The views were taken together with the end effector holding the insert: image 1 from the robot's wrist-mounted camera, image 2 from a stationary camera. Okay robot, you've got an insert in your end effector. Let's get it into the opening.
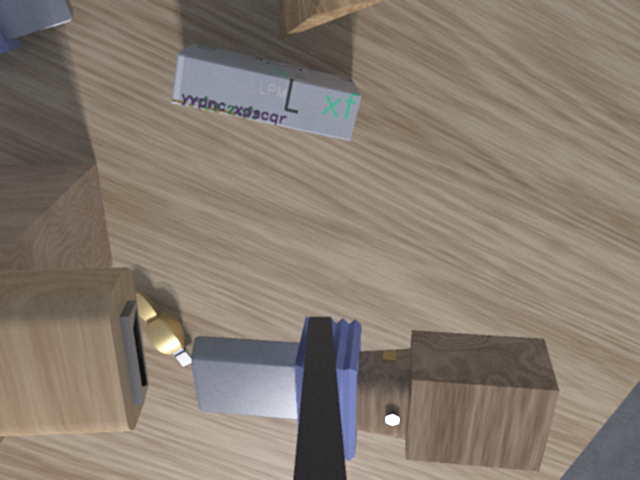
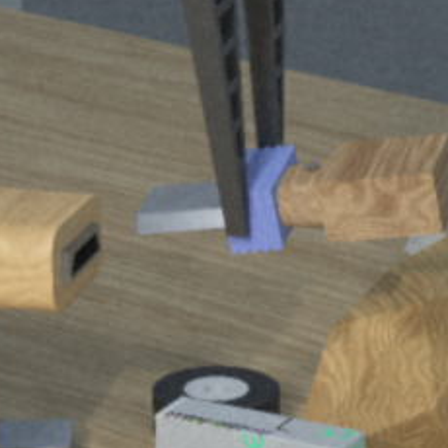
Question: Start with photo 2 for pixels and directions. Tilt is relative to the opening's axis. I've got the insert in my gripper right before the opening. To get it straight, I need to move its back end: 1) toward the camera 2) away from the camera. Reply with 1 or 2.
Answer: 2
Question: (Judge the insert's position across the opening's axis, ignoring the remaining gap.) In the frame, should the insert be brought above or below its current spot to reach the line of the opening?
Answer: Below
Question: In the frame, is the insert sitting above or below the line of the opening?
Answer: Above
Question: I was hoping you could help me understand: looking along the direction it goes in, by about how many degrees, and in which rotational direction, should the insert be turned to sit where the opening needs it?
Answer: 8° clockwise
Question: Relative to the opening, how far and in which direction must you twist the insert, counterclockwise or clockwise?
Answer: Twist it 8° clockwise.
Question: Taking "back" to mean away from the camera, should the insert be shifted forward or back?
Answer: back
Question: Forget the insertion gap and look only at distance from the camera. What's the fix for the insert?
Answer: Move it away from the camera.
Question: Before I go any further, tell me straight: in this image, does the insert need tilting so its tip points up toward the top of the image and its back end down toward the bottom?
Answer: Yes
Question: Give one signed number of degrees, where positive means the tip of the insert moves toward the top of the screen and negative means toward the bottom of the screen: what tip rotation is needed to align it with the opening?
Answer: 9
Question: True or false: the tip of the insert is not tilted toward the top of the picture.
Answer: True
